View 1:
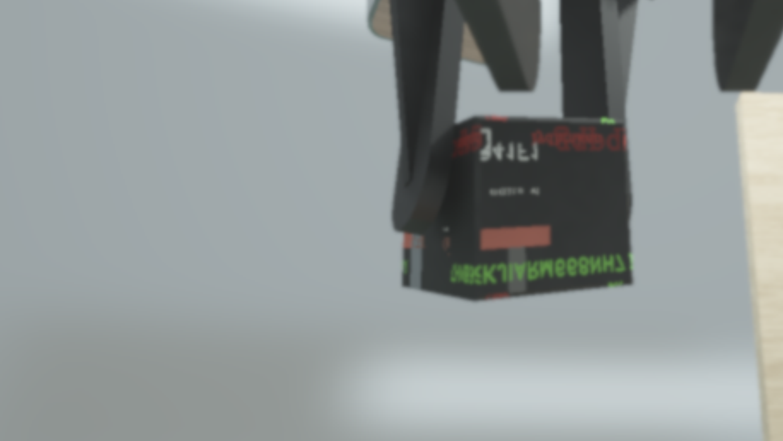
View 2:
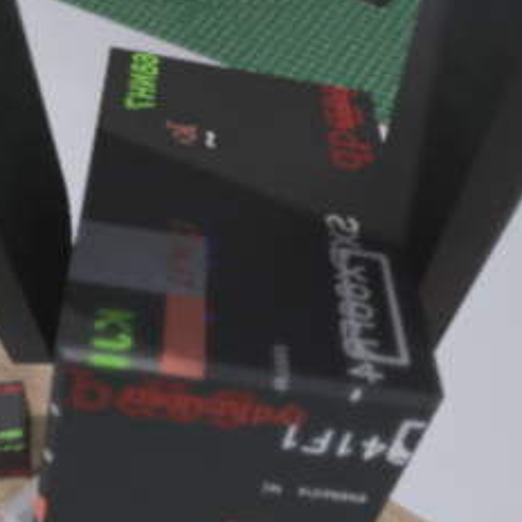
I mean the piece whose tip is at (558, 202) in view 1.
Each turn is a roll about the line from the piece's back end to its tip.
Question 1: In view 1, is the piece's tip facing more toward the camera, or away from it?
Toward
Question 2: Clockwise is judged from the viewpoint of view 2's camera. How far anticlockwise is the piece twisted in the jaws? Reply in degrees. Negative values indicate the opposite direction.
-11.7
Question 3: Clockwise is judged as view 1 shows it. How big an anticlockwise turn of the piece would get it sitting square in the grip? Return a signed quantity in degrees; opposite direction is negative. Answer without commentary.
-11.7
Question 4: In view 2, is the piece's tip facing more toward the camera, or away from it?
Away
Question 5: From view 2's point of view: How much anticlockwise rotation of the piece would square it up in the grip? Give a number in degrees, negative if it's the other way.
+11.7
